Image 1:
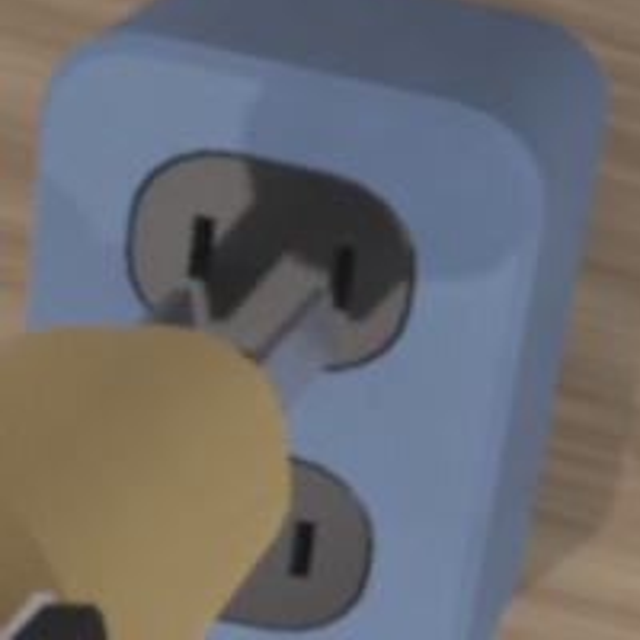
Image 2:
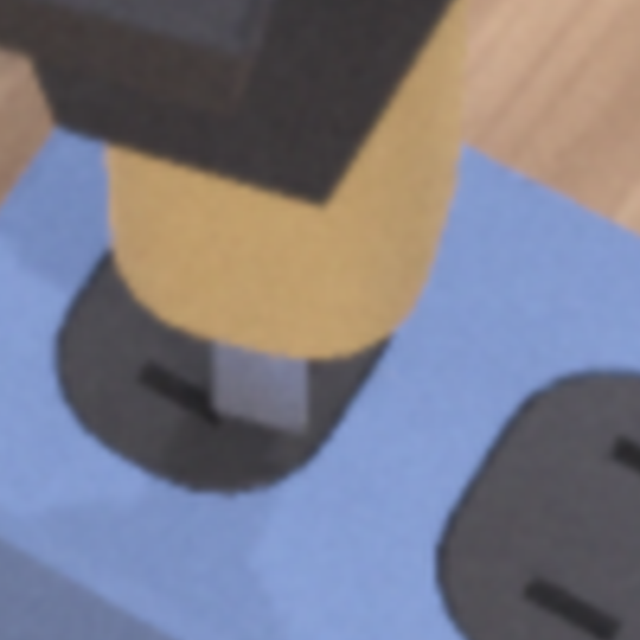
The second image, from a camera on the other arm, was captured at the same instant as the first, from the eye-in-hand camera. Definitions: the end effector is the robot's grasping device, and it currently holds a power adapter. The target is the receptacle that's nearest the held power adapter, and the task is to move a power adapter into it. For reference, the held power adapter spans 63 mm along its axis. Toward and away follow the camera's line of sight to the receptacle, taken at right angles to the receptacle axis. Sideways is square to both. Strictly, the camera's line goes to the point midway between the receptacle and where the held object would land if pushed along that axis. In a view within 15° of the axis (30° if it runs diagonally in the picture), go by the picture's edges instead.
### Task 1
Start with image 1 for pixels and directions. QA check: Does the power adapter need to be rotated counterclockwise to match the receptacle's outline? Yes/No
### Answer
No
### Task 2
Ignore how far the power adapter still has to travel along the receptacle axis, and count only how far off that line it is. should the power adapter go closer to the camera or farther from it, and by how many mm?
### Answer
closer to the camera, 4 mm
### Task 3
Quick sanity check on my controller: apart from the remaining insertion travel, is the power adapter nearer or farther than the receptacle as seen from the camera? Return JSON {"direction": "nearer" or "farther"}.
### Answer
{"direction": "farther"}
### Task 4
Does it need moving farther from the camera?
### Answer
No.
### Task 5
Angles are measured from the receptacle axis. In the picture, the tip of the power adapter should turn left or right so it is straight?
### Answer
left
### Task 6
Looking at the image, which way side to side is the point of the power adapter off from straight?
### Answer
Right
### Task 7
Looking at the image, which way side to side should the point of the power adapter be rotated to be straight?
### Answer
Left
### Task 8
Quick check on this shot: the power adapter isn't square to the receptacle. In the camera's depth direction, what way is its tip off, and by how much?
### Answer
Away from the camera, 2.5°
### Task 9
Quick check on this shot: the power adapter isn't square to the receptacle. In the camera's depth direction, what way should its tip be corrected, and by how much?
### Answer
Toward the camera, 2.5°
